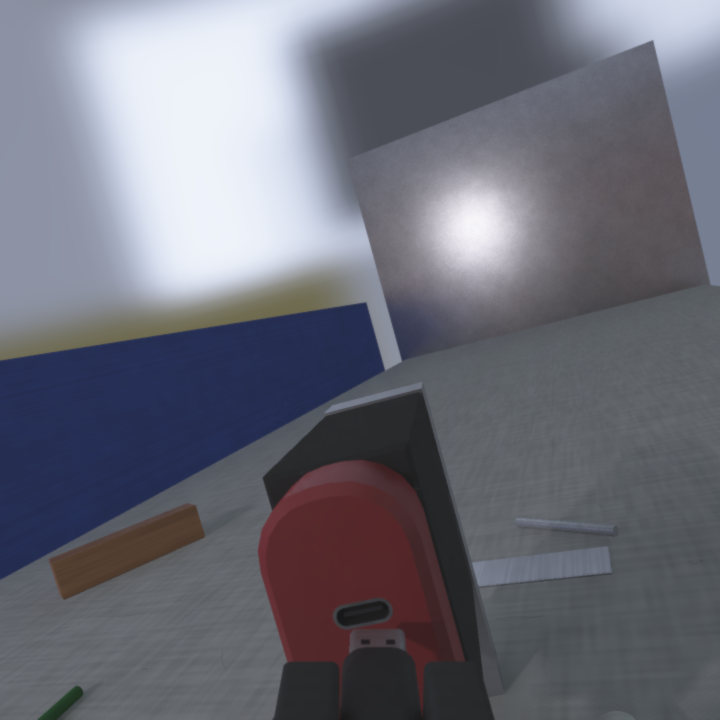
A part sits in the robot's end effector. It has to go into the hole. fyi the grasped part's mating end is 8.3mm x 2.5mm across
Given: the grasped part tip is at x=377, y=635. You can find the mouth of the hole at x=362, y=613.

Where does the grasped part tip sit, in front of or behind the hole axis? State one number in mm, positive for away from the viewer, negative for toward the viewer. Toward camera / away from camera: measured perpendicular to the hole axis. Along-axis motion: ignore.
-1.0

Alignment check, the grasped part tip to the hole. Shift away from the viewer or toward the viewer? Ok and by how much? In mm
1.0 mm away

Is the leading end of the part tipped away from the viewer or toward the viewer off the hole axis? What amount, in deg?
4 degrees toward

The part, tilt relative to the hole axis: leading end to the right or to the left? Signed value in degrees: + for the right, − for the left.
-8

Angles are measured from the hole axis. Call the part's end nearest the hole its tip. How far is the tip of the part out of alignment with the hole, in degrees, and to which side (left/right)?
8 degrees, left

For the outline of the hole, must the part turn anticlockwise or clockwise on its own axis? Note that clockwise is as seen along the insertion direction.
Anticlockwise

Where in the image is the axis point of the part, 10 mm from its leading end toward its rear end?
x=379, y=682

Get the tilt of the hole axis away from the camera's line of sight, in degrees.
29

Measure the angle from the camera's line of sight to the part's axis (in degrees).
36

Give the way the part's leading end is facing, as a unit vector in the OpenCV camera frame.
[0.00, -0.21, 0.98]

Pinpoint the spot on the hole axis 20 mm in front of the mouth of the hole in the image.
x=343, y=690

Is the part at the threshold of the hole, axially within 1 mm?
No

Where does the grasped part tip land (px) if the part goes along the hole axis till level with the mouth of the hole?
x=381, y=612

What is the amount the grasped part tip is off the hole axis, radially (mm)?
3.1
